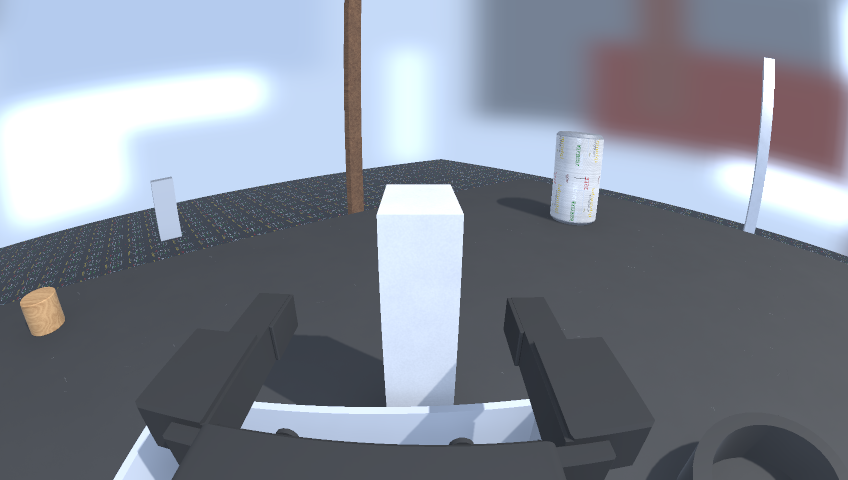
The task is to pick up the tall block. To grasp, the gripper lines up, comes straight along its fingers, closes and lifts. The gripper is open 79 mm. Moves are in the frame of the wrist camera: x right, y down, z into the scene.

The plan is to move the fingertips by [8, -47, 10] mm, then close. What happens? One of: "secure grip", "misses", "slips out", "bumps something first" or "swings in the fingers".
secure grip

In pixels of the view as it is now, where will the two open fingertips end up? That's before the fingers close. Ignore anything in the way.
[321, 190] and [518, 191]

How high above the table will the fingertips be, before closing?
115 mm
